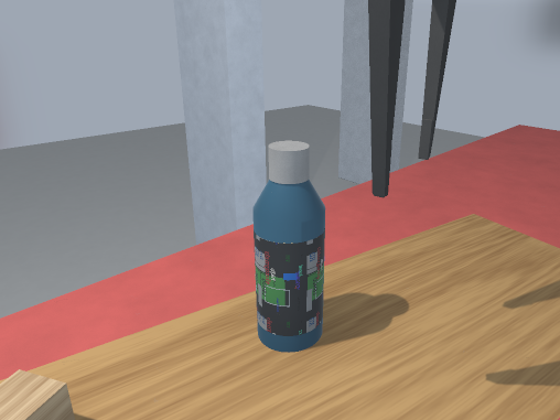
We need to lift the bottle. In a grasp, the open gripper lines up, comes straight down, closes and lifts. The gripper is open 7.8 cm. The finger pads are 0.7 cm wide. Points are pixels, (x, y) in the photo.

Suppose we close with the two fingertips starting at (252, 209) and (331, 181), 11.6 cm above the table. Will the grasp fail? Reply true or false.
false
